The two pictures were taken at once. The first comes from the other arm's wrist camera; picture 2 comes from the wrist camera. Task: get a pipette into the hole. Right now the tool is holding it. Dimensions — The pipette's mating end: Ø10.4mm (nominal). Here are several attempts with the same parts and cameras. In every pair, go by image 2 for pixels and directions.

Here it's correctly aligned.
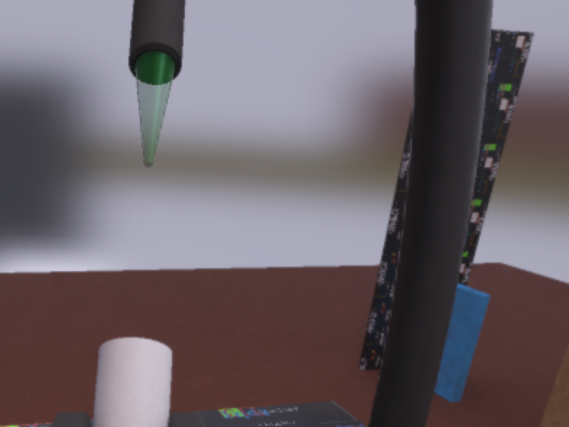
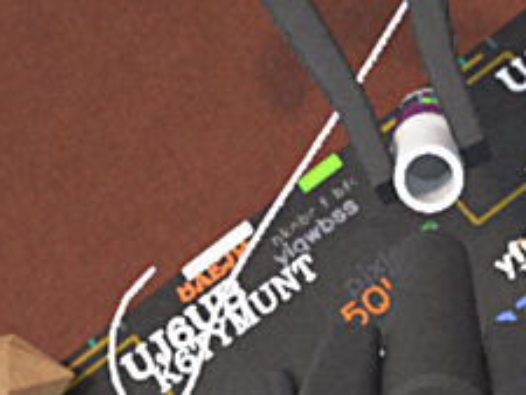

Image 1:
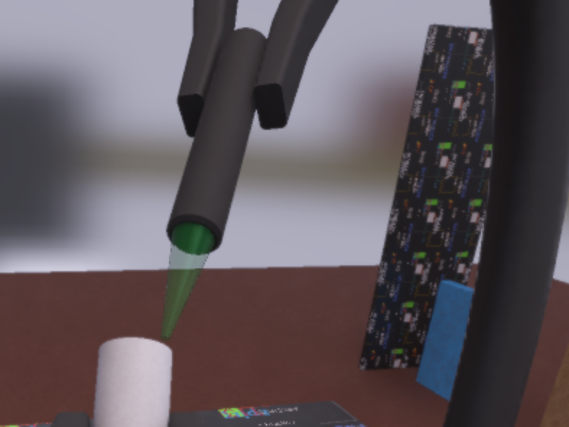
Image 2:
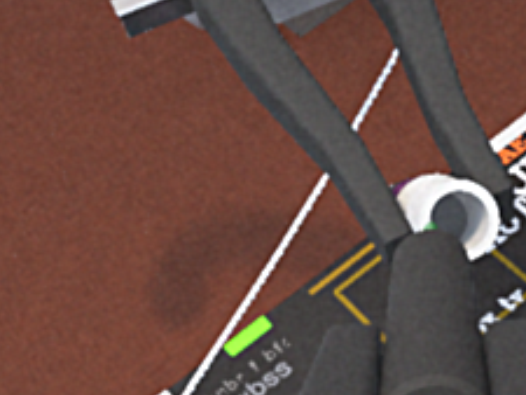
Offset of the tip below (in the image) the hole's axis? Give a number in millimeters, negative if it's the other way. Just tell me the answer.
1

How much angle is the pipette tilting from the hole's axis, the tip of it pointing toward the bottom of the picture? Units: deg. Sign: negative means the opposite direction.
-12.4

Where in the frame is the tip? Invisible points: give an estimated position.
(430, 226)

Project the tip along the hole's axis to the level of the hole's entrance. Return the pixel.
(428, 226)

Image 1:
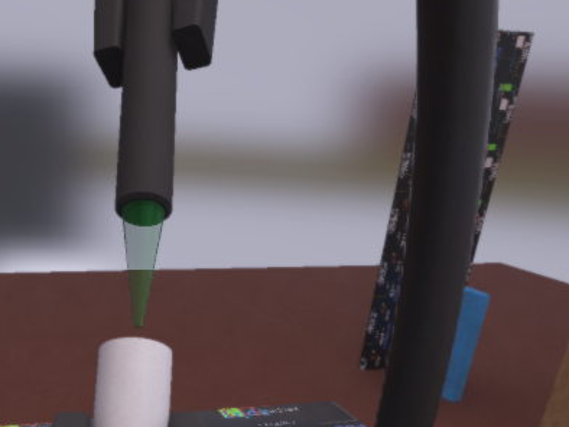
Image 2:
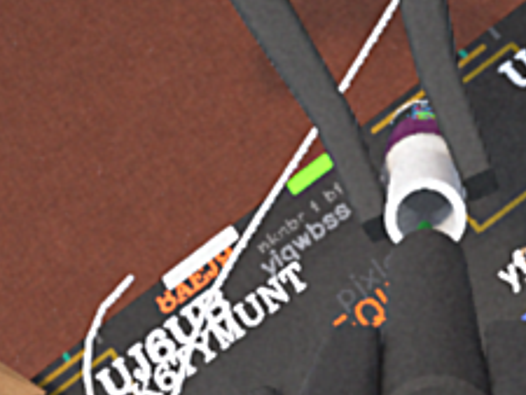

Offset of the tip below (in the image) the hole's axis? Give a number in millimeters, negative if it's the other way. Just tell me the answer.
0

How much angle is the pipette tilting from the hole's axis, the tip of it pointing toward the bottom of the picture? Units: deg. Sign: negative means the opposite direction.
1.1

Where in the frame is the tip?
(425, 225)

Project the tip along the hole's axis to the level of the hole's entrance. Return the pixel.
(425, 217)

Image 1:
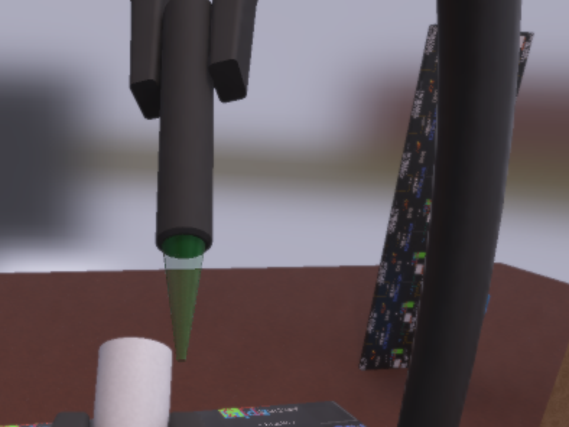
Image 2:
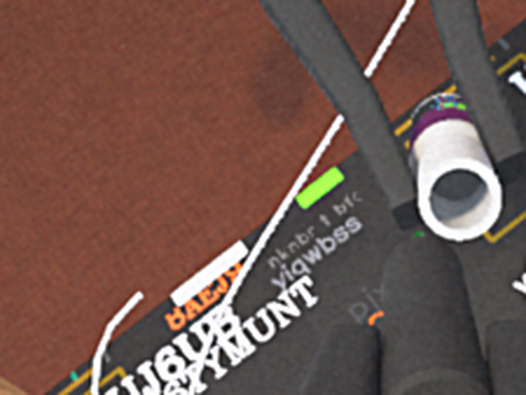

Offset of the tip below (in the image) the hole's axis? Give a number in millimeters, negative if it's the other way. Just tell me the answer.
8

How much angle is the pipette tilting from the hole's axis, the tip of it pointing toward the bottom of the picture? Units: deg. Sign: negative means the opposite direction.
1.1

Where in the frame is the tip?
(419, 236)

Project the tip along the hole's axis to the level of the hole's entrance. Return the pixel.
(419, 236)

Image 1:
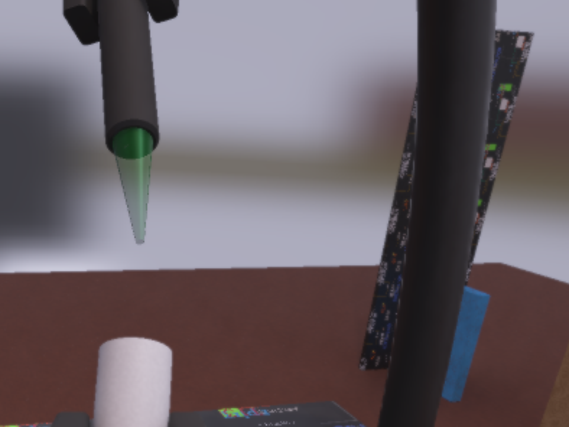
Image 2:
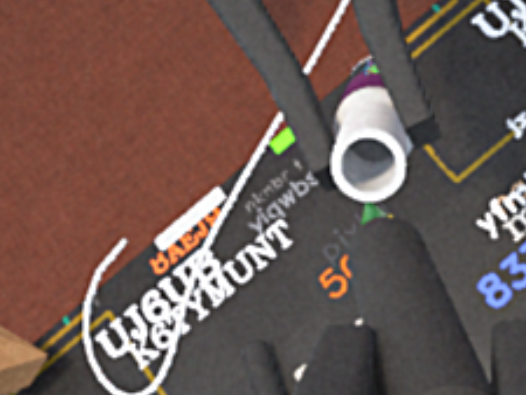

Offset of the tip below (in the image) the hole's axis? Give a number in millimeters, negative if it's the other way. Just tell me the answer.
1

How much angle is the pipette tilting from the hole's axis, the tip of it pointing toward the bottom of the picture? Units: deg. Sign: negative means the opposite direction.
0.2

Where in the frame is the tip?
(369, 207)

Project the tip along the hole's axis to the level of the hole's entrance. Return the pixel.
(375, 170)
